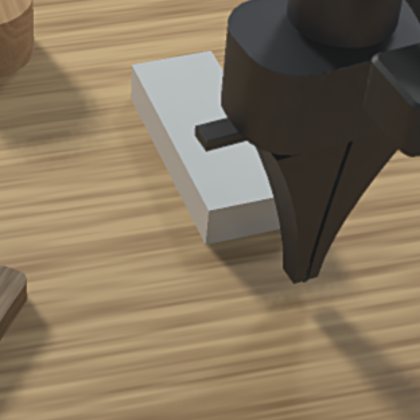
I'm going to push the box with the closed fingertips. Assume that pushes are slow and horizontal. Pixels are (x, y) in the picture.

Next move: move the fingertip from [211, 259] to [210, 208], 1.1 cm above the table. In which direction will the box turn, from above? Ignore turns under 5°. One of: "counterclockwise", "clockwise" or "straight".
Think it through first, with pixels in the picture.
In the picture, it goes mostly up.
The center of mass is at [208, 142].
The push's line passes through the center of mass.
Pushing up, through the center of mass, slides it with almost no turn.
Answer: straight
